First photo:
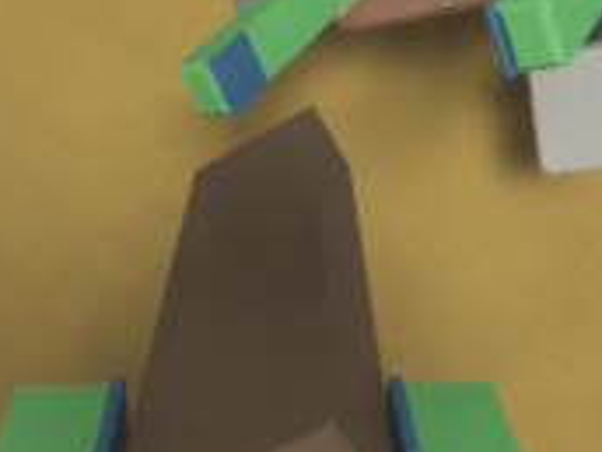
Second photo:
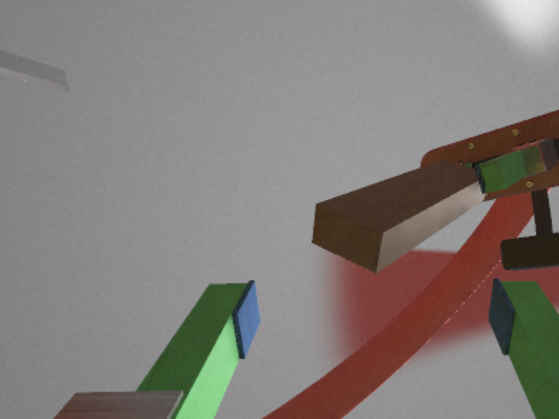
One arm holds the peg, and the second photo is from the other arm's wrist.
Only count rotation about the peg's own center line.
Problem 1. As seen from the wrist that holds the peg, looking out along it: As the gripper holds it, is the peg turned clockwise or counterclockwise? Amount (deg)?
Counterclockwise, 31.1°

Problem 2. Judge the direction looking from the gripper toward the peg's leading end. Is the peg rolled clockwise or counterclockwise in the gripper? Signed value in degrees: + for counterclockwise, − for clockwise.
31.1

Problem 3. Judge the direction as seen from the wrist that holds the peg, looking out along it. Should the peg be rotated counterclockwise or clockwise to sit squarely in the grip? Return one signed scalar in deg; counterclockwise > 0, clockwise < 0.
-31.1

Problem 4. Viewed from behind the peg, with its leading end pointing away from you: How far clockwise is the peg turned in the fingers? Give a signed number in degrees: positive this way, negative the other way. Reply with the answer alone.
-31.1
